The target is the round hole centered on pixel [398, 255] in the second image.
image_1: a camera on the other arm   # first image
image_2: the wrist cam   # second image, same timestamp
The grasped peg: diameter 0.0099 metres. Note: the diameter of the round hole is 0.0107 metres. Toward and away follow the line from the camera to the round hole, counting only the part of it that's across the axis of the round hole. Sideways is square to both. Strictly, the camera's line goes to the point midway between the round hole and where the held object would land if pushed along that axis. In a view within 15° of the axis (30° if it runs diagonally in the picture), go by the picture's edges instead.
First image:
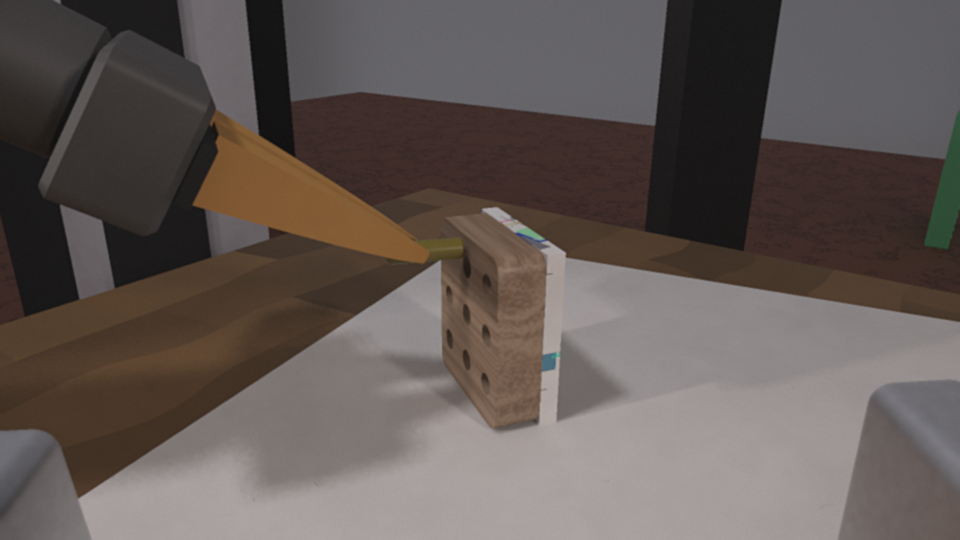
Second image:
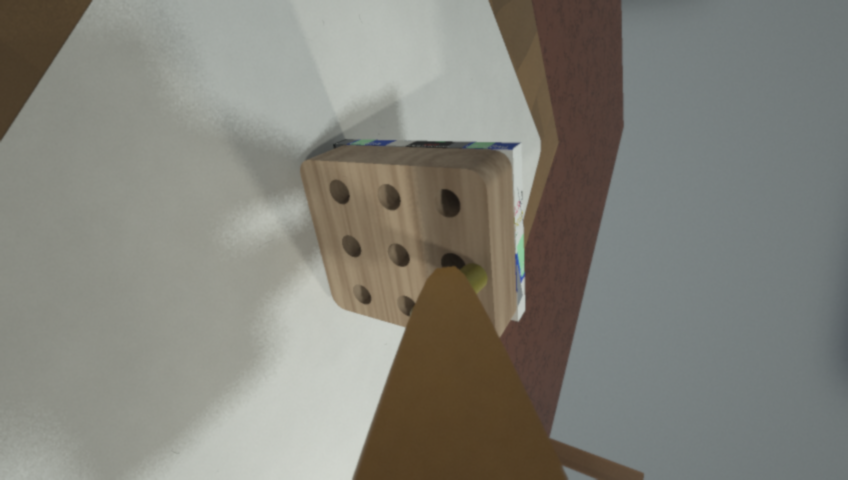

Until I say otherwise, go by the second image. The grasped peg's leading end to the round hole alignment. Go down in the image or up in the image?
Up

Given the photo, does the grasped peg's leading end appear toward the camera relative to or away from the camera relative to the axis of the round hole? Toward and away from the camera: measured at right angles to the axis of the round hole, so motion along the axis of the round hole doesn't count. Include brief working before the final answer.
The second image: tip at [475, 274], round hole at [398, 255]
The first image: tip at [462, 247], round hole at [466, 314]
Let g be the gap along the axis, d the offset away from the second image's camera, and s the offset downward in the second image
s ≈ 25.3 mm
In the second image it looks -16.6 mm out along the axis: 0.72 g + 0.69 d - 0.07 s = -16.6
In the first image it looks -3.1 mm out along the axis: 0.94 g - 0.11 d - 0.31 s = -3.1
Solving: g = 2.3 mm, d = -23.8 mm
=> Toward

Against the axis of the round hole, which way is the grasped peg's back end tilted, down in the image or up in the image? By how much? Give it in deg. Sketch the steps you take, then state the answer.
Tip at [475, 274]
10 mm back along its center line: [463, 286]
If it were straight, that would be at [463, 289]
The difference has a component of 2.8 px up in the image
At about 3.01 px/mm, that's 2.8 / 3.01 = 0.9 mm
Its back end leans asin(0.9 / 10) = 5° that way, so its tip points down in the image
=> Up, 5 deg

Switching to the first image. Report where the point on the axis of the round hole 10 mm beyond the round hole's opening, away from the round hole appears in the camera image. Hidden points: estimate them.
[447, 317]

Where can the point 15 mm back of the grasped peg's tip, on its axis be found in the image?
[431, 250]

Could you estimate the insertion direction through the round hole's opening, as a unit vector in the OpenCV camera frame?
[0.93, -0.13, 0.35]

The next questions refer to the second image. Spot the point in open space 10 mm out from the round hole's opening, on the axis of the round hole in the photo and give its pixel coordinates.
[383, 267]

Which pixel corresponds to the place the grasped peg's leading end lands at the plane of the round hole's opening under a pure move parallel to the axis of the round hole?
[478, 271]

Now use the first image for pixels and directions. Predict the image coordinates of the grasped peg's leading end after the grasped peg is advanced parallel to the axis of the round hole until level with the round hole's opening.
[467, 247]

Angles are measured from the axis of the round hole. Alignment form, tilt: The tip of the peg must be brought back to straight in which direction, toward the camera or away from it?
The tip must be brought back 7° away from the camera.
